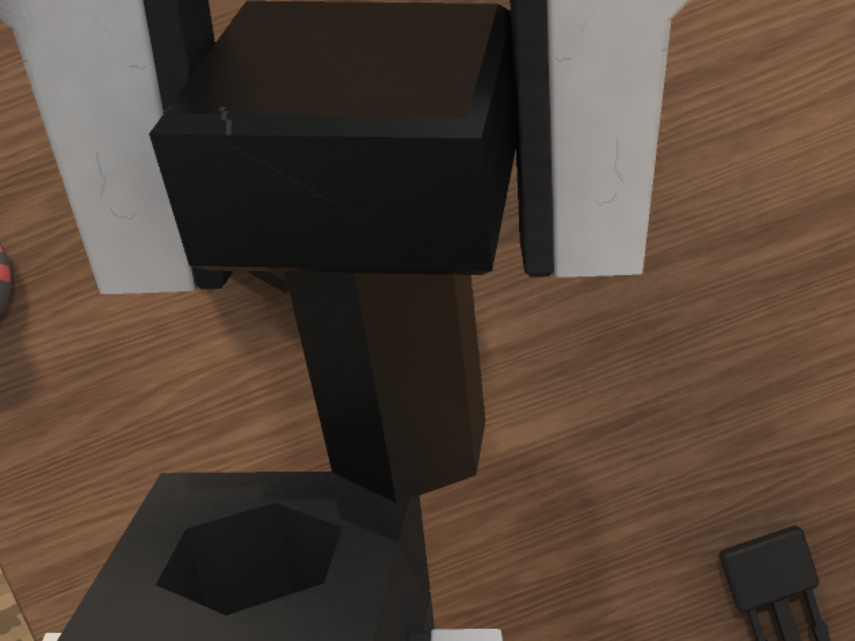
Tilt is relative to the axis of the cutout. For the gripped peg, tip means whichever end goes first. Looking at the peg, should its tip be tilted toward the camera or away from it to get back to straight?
toward
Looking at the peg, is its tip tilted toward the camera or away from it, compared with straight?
away
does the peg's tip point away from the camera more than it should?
yes
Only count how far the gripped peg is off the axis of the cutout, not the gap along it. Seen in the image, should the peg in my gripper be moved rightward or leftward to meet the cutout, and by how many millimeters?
Leftward, 17 mm
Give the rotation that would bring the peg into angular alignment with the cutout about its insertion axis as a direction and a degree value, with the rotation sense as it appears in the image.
anticlockwise 2 deg
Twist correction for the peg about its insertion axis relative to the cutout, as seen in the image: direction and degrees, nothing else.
counterclockwise 2°
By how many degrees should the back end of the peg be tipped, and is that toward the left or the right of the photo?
3°, toward the right.
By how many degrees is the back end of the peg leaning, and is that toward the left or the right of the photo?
3°, toward the left.
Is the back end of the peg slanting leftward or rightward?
It slants leftward.
